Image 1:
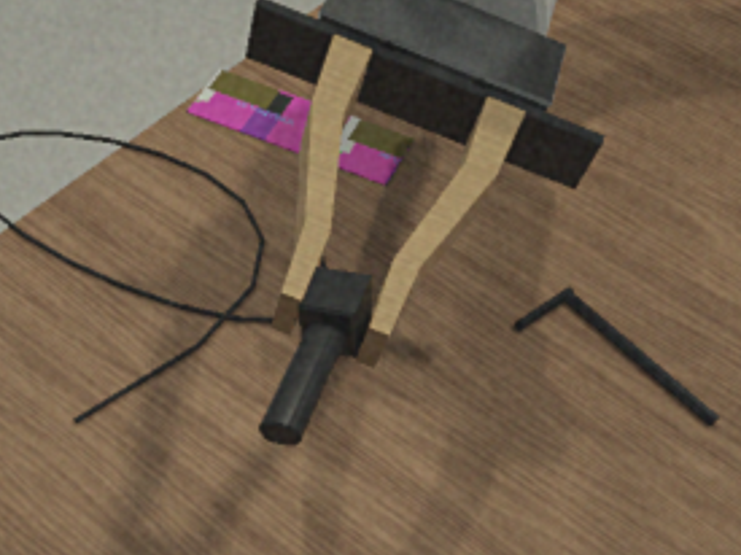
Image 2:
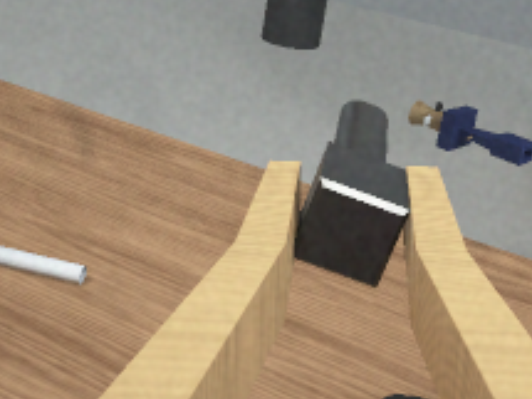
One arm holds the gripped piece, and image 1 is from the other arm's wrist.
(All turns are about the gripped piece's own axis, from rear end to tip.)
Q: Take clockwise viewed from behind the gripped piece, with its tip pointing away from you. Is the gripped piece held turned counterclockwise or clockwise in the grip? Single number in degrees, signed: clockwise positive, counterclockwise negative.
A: 18.5
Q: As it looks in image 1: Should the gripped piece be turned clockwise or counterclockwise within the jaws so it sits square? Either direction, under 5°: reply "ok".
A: clockwise
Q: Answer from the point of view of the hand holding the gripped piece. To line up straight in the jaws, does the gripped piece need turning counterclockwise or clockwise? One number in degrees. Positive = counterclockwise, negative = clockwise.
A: 18.5
